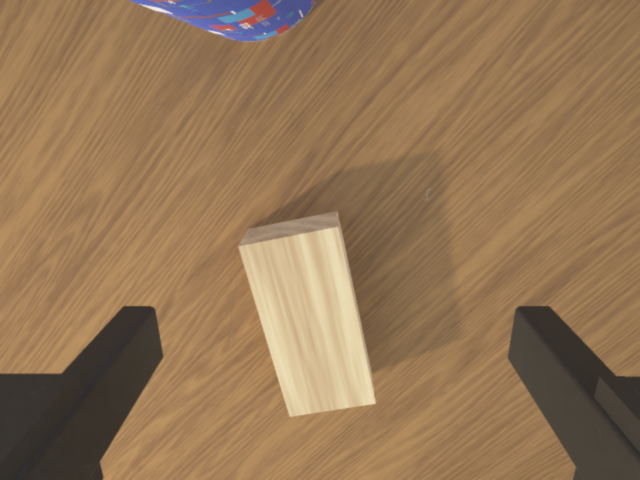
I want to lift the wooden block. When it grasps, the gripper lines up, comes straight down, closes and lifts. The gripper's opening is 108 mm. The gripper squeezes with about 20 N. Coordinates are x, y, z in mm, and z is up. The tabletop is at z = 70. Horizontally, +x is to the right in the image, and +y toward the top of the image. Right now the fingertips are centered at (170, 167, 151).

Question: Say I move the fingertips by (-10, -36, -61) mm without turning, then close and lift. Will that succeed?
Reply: Yes.
